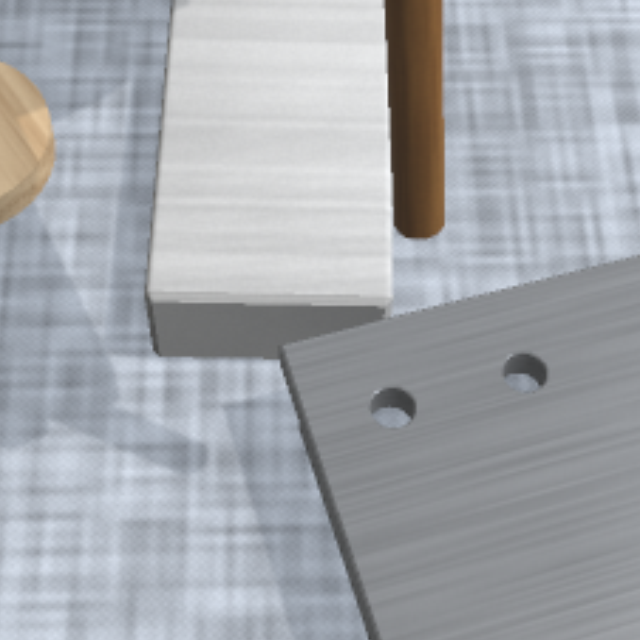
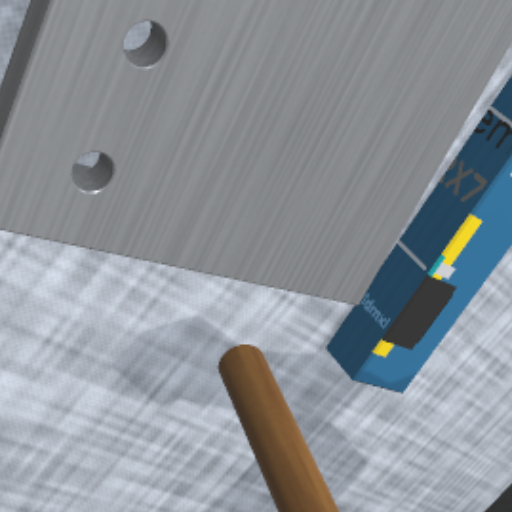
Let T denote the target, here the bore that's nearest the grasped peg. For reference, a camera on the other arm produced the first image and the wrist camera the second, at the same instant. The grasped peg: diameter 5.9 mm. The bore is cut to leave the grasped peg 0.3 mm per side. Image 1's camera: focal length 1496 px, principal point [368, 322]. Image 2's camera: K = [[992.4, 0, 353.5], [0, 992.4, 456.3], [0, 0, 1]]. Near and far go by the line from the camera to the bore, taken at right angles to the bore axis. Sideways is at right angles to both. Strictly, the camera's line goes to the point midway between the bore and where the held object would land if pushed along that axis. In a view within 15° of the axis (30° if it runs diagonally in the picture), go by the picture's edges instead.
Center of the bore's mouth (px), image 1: [392, 407]
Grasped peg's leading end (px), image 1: [419, 221]
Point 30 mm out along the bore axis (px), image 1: [405, 293]
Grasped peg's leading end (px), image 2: [241, 364]
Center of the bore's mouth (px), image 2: [93, 172]
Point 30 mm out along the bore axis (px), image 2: [175, 284]
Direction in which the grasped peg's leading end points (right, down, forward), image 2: [-0.34, -0.65, 0.68]
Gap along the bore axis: 47 mm
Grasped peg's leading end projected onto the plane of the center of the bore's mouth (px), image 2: [101, 175]
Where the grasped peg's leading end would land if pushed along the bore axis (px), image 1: [395, 415]

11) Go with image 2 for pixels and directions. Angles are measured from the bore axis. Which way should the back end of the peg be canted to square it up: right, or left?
It should be canted right.

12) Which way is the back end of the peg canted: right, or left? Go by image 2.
It's canted left.

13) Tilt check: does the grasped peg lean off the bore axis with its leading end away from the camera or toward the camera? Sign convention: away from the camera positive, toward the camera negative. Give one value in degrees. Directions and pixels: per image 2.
9

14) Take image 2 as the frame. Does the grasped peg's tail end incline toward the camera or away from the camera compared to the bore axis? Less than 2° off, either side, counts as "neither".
Toward
